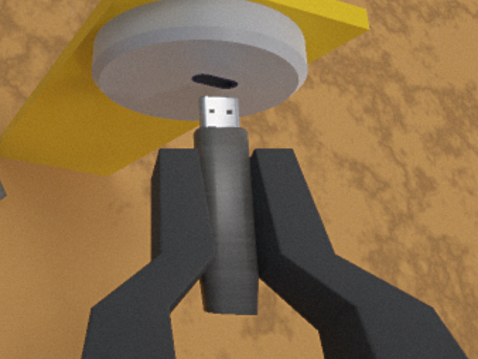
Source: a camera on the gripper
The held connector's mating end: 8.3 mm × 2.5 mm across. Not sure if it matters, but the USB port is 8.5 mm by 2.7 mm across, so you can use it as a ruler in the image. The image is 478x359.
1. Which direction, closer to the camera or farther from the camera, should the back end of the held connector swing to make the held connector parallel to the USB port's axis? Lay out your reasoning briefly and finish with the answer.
If it were straight, the held connector would be seen about 67° from end-on
It's seen about 74° from end-on
Its back end leans 74 - 67 = 7° farther from the camera, so its tip points closer to the camera
Answer: Closer
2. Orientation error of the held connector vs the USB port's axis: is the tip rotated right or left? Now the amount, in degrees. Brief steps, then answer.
Tip at (218, 98)
30 mm back along its center line: (226, 246)
If it were straight, that would be at (222, 244)
The difference has a component of 3.7 px right
At about 5.46 px/mm, that's 3.7 / 5.46 = 0.7 mm
Its back end leans asin(0.7 / 30) = 1° that way, so its tip points left
Answer: 1° left
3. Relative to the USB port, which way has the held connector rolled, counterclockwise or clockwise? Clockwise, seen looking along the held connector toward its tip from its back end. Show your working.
Across its tip, its midline runs from (198, 97) to (237, 98)
Matched to the USB port, that would run from (201, 95) to (234, 100)
So it's rolled about 18° counterclockwise
Answer: Counterclockwise
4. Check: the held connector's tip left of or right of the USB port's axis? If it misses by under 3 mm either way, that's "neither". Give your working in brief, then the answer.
Tip at (218, 98), USB port at (214, 81)
Gap along the axis ≈ 3.8 mm
Pushed straight in, it lands at (217, 81)
Its miss has a component of 2.9 px right
Scale that way ≈ 4.82 px/mm
Offset = 2.9 / 4.82 = 0.6 mm
Answer: neither
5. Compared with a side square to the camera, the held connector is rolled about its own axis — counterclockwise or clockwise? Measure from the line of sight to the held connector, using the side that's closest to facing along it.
Clockwise
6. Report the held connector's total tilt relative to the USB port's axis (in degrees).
7
